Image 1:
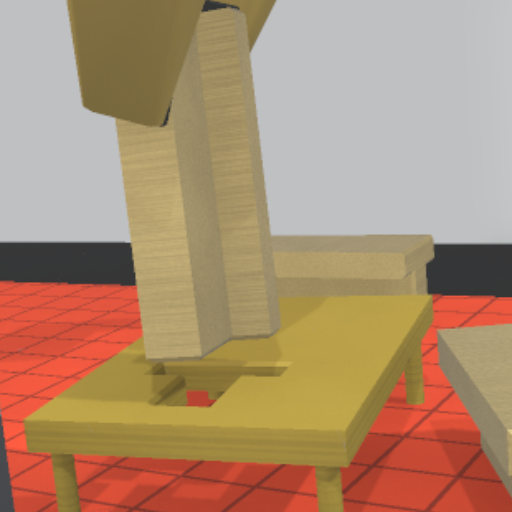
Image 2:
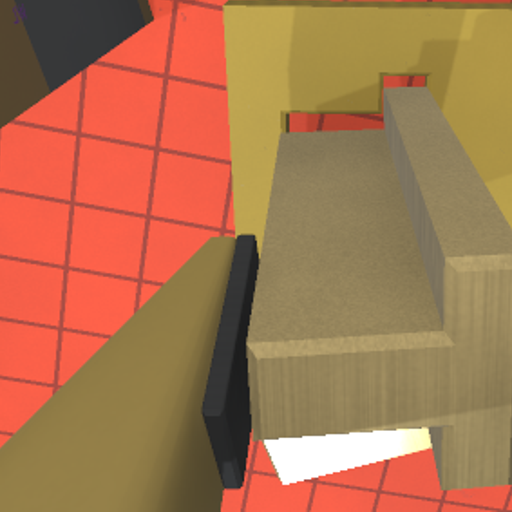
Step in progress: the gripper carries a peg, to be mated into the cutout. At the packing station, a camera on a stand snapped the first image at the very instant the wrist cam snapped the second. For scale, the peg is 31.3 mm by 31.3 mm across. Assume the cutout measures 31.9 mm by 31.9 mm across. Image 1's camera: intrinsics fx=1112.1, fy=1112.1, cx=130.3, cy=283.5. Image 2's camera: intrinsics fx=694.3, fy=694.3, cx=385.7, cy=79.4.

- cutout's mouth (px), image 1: x=202, y=382
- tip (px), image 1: x=198, y=348
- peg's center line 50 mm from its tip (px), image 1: x=171, y=129
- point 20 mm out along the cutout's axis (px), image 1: x=193, y=297
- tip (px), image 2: x=354, y=156
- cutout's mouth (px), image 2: x=355, y=143
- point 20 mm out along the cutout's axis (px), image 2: x=352, y=181
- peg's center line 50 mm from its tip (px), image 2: x=371, y=275
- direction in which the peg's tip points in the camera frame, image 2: [-0.10, -0.25, 0.96]
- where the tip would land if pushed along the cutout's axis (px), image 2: x=355, y=142
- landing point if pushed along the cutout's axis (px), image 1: x=201, y=382
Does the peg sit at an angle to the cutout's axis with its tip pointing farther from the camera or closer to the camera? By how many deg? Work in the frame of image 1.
closer, 5 degrees
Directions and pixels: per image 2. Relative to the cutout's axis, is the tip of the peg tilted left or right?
left
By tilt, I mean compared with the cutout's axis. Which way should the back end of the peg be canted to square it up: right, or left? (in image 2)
It should be canted left.
